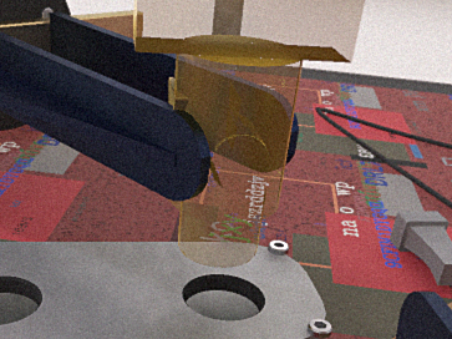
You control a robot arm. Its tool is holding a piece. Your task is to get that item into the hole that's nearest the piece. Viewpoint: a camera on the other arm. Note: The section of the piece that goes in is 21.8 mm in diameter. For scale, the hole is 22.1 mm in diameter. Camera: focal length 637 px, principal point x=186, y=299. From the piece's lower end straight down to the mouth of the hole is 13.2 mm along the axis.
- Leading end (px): x=217, y=247
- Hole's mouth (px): x=223, y=296
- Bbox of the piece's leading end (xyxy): [179, 230, 254, 267]
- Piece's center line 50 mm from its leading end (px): x=239, y=59
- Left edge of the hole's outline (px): x=184, y=291
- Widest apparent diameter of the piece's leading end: 75 px
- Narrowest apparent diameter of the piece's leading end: 37 px
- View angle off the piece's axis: 61 deg
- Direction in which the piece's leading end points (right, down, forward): [-0.07, 0.83, 0.56]
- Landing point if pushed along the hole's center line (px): x=212, y=288
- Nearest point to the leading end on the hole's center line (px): x=228, y=255

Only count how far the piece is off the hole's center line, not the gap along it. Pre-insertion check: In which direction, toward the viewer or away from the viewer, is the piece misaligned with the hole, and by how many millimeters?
Away from the viewer, 3.4 mm

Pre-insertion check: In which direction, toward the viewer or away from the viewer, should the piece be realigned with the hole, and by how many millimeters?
Toward the viewer, 3.4 mm
